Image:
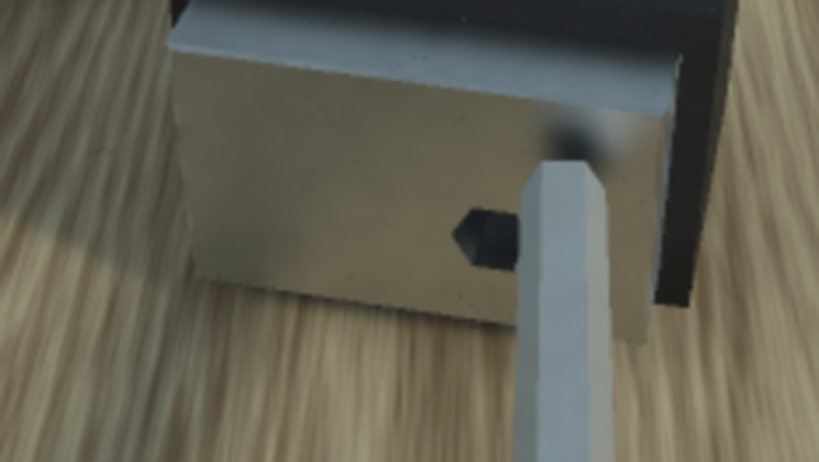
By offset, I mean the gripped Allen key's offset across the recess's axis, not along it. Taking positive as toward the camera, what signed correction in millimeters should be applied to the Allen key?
-9.3 mm
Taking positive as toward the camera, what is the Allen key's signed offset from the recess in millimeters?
+9.3 mm
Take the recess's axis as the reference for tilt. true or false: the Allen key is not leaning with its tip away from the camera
false
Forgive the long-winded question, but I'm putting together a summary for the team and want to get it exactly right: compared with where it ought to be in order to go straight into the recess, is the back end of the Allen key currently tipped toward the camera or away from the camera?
Toward
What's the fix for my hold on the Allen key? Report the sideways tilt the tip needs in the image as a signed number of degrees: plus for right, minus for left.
9°
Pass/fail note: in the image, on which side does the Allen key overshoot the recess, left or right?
Right
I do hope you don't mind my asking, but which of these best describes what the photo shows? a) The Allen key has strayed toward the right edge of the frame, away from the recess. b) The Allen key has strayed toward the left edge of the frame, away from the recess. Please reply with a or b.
a
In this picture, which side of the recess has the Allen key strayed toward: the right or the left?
It has strayed toward the right.
